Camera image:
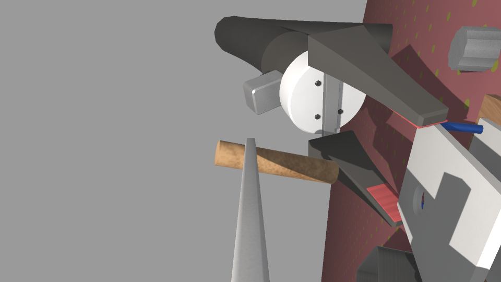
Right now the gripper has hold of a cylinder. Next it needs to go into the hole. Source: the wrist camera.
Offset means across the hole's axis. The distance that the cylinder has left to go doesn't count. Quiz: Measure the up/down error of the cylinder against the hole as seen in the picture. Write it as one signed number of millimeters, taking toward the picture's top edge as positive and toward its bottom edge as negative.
+8 mm
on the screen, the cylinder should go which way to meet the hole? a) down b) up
a
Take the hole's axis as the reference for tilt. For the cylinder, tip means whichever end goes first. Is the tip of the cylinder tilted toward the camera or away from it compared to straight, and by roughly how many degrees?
Away from the camera, 27.1°
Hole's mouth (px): [418, 200]
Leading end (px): [332, 172]
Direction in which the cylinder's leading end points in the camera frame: [0.96, 0.18, 0.23]
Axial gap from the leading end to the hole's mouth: 48 mm
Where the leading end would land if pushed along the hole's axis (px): [420, 185]
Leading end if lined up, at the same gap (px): [330, 186]
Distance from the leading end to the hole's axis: 8 mm
